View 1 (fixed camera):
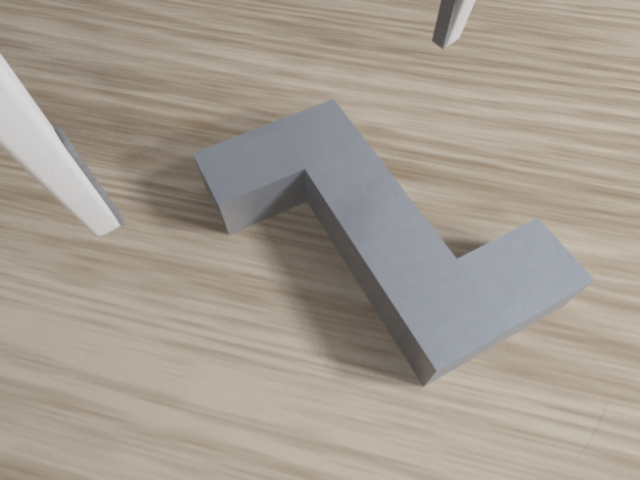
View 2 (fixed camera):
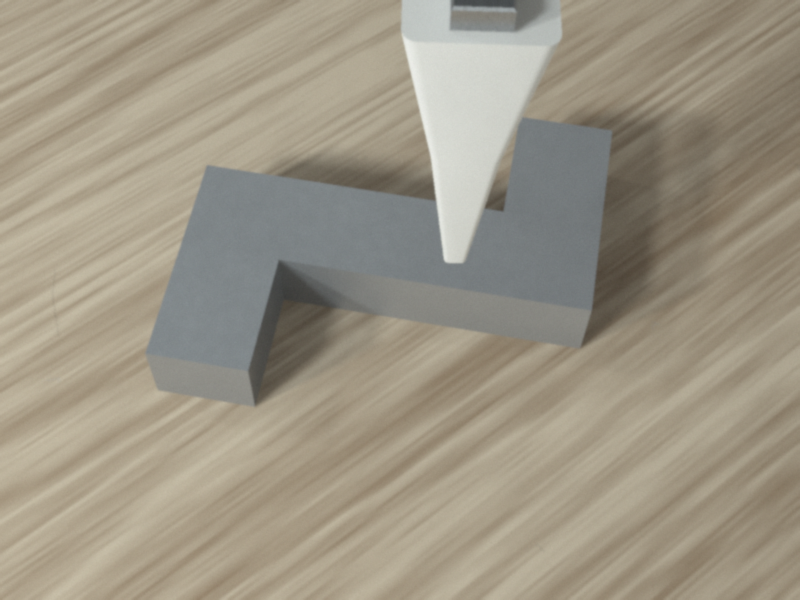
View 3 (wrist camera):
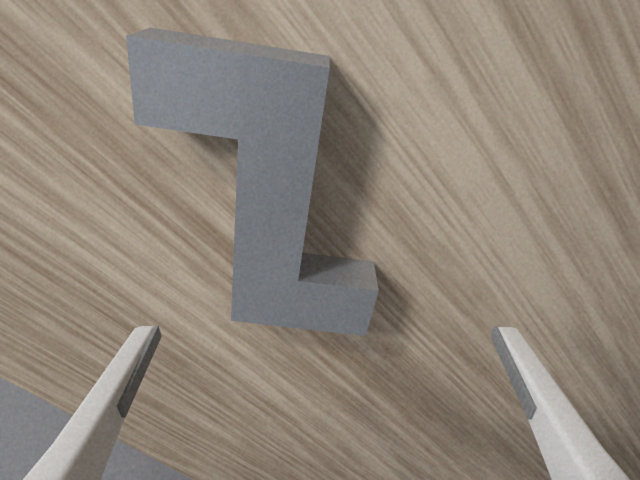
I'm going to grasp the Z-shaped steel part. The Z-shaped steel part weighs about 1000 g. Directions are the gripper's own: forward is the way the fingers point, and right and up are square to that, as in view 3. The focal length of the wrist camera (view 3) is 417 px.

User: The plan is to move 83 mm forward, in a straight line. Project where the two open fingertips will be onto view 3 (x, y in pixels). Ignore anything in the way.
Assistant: (215, 210) and (435, 209)

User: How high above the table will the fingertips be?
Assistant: -12 mm

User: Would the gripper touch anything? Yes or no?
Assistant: Yes

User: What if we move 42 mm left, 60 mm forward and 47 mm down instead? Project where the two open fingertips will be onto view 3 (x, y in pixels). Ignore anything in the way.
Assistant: (137, 312) and (349, 312)
